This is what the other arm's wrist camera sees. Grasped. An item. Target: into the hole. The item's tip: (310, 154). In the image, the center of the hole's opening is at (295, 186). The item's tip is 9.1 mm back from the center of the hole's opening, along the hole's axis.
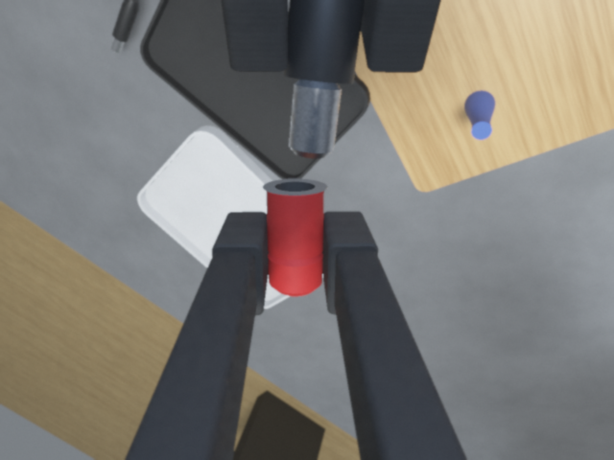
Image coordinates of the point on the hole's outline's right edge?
(315, 186)

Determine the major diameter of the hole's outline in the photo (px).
40 px

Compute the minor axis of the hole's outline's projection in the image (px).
10 px

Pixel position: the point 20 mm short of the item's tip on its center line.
(322, 43)

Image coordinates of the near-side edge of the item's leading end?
(310, 158)

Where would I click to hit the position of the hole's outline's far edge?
(295, 181)

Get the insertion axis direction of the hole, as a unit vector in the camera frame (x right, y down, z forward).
[-0.01, 0.94, 0.34]

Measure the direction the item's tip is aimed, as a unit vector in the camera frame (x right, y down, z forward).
[-0.10, 0.92, 0.38]

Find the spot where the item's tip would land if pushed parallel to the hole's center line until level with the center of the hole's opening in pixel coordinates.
(310, 199)

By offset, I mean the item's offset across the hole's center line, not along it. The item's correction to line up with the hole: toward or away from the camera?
Away

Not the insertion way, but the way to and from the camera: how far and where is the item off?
10 mm too close to the camera

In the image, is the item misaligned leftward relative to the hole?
No

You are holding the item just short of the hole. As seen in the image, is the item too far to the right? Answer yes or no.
Yes

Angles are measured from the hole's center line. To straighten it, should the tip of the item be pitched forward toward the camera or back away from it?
The tip should be pitched forward toward the camera.

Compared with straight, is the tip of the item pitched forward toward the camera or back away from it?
The tip is pitched back away from the camera.

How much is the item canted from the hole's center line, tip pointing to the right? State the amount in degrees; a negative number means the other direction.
-6
